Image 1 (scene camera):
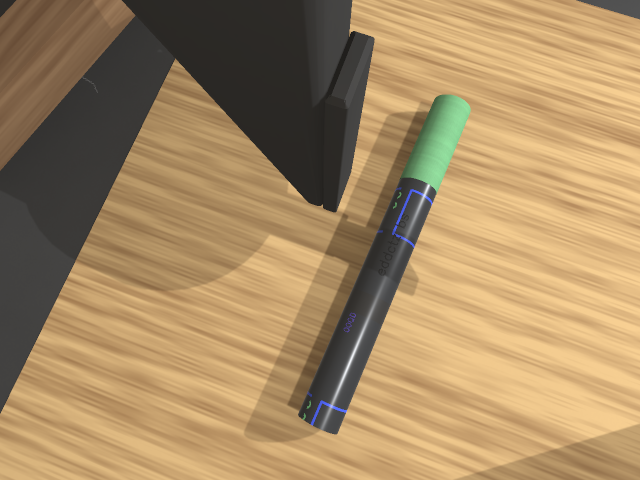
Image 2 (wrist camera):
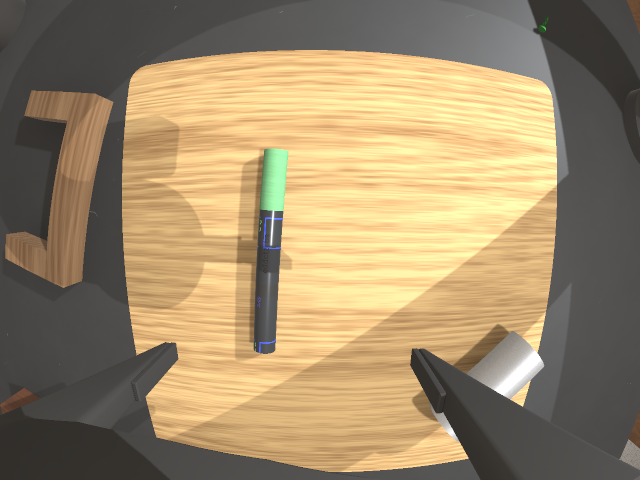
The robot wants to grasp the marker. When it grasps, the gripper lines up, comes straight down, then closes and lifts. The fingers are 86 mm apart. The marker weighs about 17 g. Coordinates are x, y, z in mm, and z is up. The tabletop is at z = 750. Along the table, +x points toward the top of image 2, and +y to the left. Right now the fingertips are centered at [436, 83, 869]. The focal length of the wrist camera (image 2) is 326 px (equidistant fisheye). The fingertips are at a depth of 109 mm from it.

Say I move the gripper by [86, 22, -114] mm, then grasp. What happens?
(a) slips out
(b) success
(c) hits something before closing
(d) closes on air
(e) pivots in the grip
b

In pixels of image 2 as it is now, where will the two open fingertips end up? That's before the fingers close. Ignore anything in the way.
[211, 157] and [335, 155]

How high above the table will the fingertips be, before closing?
6 mm
